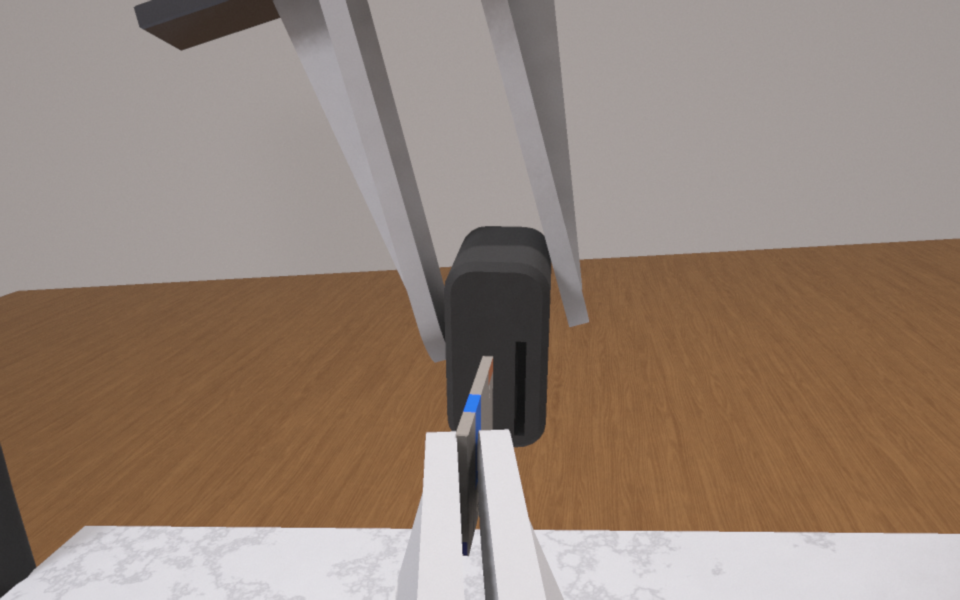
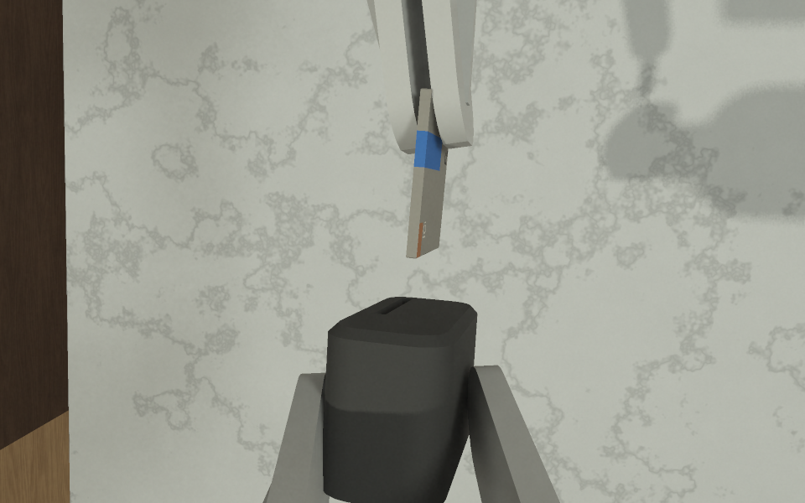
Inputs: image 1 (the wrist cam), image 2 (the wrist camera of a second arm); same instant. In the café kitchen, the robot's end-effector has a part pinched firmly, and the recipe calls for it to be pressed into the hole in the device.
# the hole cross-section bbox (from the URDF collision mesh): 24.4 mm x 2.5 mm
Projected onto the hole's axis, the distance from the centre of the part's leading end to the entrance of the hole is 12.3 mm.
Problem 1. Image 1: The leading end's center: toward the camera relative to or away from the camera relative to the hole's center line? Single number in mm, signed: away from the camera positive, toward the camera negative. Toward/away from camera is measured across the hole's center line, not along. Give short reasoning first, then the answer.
Image 1: leading end at (487, 408), hole at (520, 390)
Image 2: leading end at (423, 252), hole at (394, 305)
Let g be the gap along the axis, d the offset away from image 1's camera, and s the offset to the right in image 1
s ≈ -6.4 mm
In image 1 it looks 4.5 mm out along the axis: 0.49 g + 0.87 d + 0.04 s = 4.5
In image 2 it looks 11.6 mm out along the axis: 0.99 g + 0.15 d + 0.06 s = 11.6
Solving: g = 12.3 mm, d = -1.5 mm
Answer: -1.5
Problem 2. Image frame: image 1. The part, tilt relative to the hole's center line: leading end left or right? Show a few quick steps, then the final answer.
Leading end at (487, 408)
30 mm back along its center line: (464, 490)
If it were straight, that would be at (471, 498)
The difference has a component of 7.7 px left
At about 5.85 px/mm, that's 7.7 / 5.85 = 1.3 mm
Its back end leans asin(1.3 / 30) = 2° that way, so its leading end points right
Answer: right
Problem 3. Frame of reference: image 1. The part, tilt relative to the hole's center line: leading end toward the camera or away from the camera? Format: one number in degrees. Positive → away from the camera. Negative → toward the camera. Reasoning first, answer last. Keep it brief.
Leading end at (487, 408)
30 mm back along its center line: (464, 490)
If it were straight, that would be at (471, 498)
The difference has a component of 6.0 px toward the camera
At about 4.78 px/mm, that's 6.0 / 4.78 = 1.3 mm
Its back end leans asin(1.3 / 30) = 2° that way, so its leading end points away from the camera
Answer: +2
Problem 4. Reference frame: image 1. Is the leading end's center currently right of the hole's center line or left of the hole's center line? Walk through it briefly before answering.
Leading end at (487, 408), hole at (520, 390)
Gap along the axis ≈ 12.3 mm
Pushed straight in, it lands at (492, 380)
Its miss has a component of 28.2 px left
Scale that way ≈ 4.39 px/mm
Offset = 28.2 / 4.39 = 6.4 mm
Answer: left
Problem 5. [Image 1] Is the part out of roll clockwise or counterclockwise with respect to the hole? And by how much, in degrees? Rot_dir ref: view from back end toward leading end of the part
0°
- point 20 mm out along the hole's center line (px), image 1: (514, 438)
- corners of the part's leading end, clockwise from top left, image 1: (482, 355), (493, 356), (492, 457), (482, 457)
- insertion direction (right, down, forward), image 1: [0.10, -0.37, 0.92]
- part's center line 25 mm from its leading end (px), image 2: (434, 133)
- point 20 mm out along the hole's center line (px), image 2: (400, 214)
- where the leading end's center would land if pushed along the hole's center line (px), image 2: (420, 309)
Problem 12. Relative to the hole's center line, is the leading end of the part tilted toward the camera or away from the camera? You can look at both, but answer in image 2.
away
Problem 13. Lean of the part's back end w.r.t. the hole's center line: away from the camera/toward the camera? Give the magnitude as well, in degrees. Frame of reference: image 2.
toward, 3°
